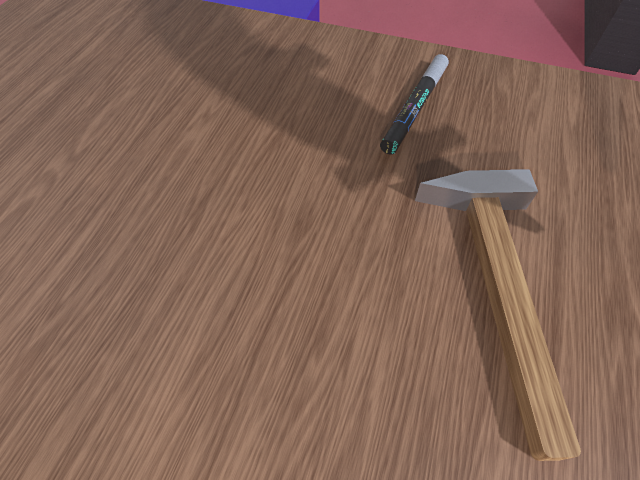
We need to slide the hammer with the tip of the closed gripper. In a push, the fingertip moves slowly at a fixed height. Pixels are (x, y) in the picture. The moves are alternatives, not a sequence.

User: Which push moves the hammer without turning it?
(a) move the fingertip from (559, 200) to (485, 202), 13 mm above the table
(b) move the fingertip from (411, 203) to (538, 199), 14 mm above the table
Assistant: (a)

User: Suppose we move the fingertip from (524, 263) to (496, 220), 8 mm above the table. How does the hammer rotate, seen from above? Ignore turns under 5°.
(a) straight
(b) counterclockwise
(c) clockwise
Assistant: c

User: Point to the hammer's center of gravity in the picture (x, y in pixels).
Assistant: (486, 202)

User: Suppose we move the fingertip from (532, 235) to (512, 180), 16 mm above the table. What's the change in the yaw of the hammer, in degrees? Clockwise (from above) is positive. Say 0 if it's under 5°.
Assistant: -26

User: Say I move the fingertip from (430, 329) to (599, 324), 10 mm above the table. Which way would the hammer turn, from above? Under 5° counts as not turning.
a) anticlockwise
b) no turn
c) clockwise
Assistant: a

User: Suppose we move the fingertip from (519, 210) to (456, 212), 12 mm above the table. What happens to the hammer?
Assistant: It slides, and turns clockwise by about 35° (seen from above).

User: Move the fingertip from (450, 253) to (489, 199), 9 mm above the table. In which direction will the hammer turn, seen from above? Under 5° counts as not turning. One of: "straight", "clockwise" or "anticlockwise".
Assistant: anticlockwise

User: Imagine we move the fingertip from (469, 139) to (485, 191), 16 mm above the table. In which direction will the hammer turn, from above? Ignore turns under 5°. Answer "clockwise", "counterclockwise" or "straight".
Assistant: straight

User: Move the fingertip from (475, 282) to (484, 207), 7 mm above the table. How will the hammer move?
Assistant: It slides, and turns counterclockwise by about 25° (seen from above).
